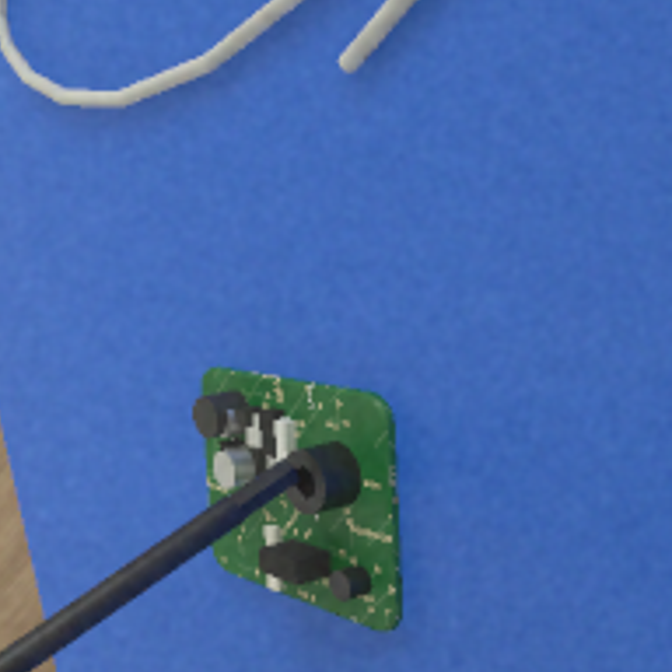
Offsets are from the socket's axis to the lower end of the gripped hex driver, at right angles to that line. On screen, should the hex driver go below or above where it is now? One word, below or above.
below
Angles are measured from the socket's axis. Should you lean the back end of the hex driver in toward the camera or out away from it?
toward
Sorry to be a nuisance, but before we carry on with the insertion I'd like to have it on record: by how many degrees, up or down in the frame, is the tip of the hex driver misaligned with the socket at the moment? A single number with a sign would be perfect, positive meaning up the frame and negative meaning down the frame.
+19.5°
